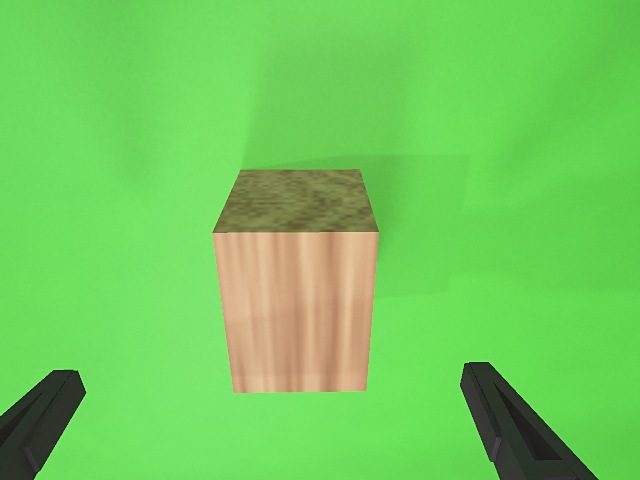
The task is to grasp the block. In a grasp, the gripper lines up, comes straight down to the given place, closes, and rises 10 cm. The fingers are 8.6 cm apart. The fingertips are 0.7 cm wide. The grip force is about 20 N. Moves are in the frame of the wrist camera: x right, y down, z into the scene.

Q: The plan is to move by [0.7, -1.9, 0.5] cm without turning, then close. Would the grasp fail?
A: No.

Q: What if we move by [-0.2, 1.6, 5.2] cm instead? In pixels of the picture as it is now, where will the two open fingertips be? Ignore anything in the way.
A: [161, 377] and [407, 372]

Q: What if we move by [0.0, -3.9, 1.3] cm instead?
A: [111, 213] and [444, 208]

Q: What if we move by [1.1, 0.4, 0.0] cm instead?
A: [133, 400] and [511, 393]
